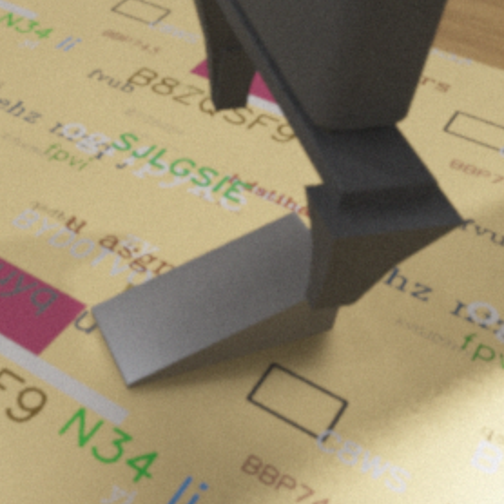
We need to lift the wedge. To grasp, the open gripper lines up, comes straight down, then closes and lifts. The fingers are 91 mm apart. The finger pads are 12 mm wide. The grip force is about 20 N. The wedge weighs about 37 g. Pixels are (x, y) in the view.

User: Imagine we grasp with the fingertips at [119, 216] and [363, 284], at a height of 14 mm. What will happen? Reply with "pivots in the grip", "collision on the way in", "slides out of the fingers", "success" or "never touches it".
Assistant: slides out of the fingers
